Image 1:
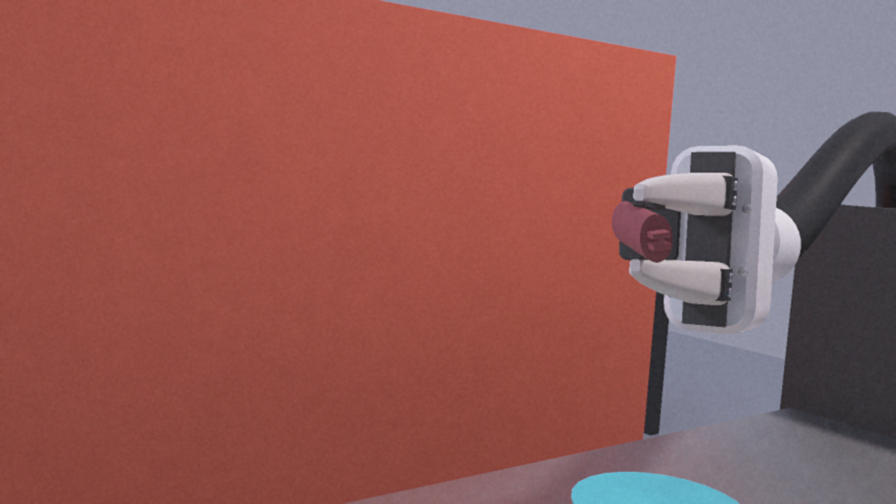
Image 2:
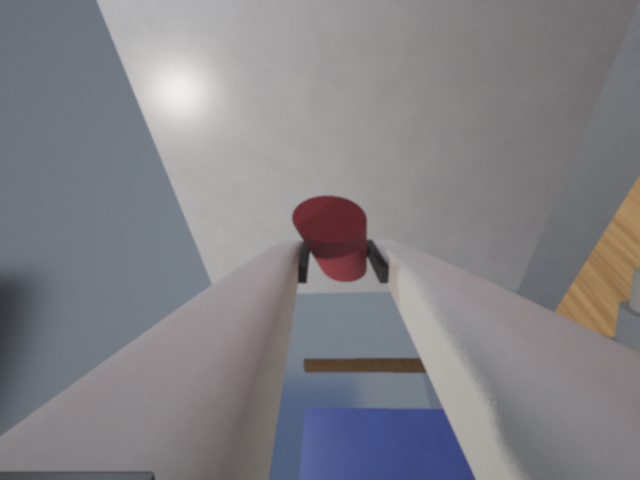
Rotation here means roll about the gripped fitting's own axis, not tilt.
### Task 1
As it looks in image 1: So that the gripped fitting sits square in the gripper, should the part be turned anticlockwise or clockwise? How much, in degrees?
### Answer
clockwise, 9.6 degrees

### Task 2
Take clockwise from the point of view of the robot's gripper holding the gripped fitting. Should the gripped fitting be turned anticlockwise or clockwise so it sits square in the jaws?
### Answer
anticlockwise
